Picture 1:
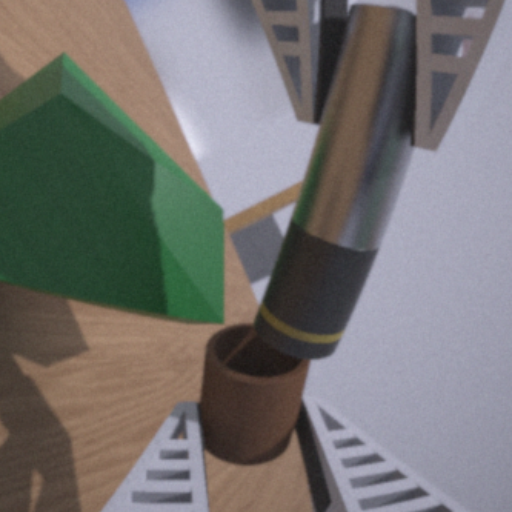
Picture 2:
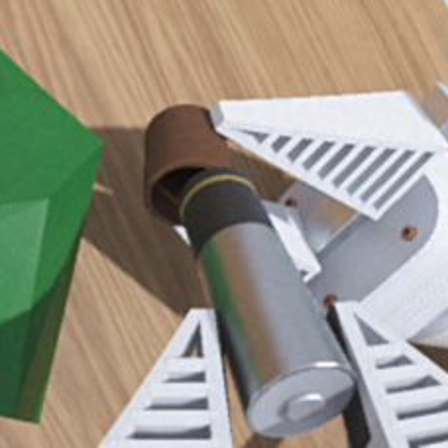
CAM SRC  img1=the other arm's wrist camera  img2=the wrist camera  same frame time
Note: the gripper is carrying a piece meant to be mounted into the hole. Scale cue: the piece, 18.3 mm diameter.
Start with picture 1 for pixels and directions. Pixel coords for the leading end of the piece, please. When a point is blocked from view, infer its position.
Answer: (295, 334)

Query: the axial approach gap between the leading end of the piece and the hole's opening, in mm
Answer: 6

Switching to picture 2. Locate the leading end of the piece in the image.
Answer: (216, 199)

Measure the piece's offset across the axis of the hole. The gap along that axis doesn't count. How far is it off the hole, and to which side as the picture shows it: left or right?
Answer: 6 mm to the right

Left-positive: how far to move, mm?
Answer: 6 mm

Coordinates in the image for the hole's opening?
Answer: (189, 196)

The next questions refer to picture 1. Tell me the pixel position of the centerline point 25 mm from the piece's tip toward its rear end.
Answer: (337, 225)

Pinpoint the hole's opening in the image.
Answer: (259, 349)

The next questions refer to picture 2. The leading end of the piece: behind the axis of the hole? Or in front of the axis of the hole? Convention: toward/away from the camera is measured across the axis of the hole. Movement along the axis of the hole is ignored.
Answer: in front

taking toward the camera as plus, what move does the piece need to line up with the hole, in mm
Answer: -3 mm

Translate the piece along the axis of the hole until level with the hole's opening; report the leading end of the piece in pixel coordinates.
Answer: (214, 184)

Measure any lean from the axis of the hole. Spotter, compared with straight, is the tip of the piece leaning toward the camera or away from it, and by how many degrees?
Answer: Away from the camera, 8°

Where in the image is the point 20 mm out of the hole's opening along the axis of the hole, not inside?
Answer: (193, 252)

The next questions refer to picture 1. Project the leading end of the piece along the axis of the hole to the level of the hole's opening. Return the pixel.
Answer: (290, 356)

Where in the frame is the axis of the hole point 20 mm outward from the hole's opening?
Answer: (271, 267)

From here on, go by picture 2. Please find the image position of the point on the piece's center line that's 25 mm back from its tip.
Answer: (242, 261)

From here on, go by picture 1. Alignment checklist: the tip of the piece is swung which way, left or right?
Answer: left
